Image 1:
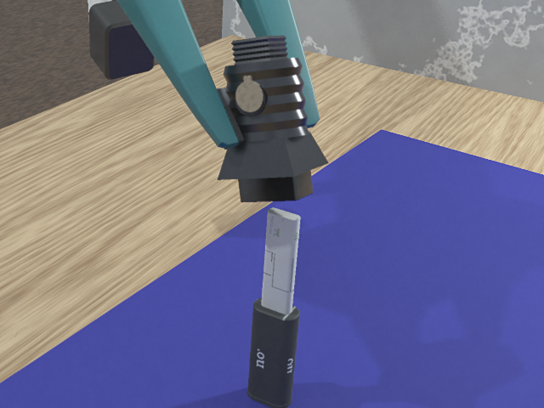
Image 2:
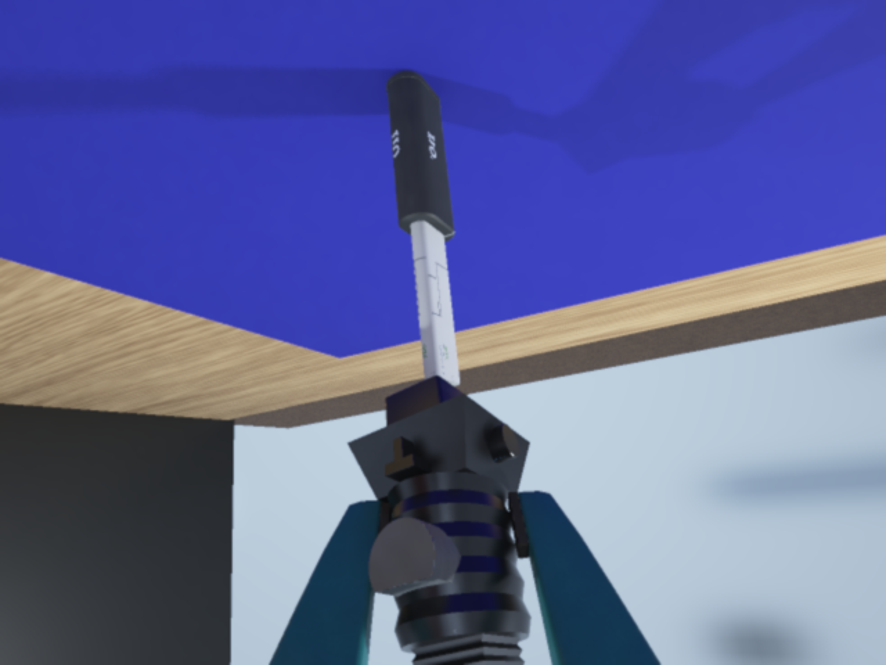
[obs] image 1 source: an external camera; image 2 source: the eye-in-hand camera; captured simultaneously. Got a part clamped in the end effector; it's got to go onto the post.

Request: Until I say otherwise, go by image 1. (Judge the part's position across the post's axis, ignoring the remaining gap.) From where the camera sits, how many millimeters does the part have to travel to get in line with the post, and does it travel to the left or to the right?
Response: 3.3 mm, to the right
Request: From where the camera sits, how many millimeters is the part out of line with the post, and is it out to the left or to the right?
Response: 3.3 mm, to the left
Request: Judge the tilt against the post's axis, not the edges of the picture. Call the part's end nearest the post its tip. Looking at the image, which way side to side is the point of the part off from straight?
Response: Right
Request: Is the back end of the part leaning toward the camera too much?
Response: No
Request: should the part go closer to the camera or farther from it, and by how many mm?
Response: closer to the camera, 1.4 mm
